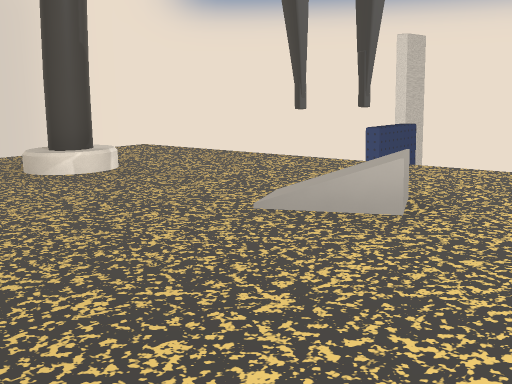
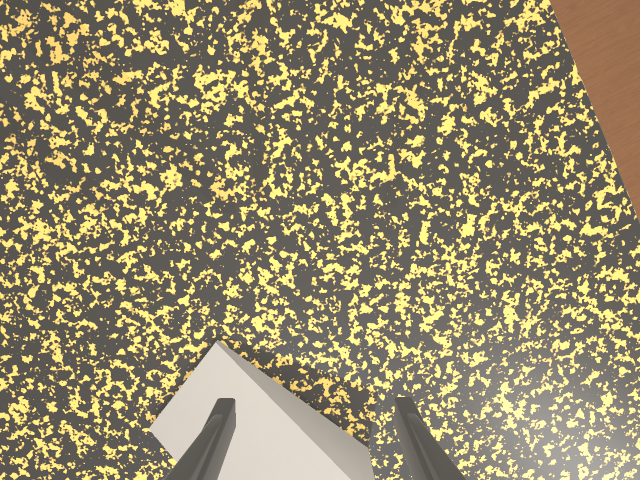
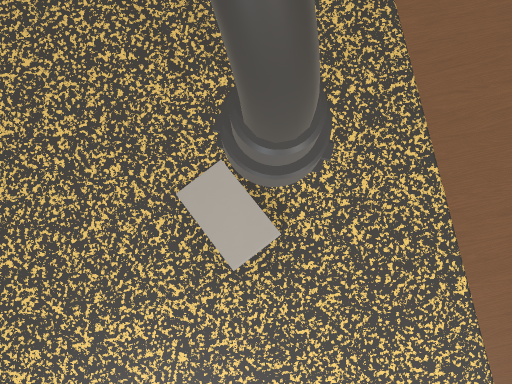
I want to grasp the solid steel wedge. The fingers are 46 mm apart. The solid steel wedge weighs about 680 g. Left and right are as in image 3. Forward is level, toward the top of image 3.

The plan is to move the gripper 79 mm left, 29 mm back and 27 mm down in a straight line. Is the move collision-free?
Yes.
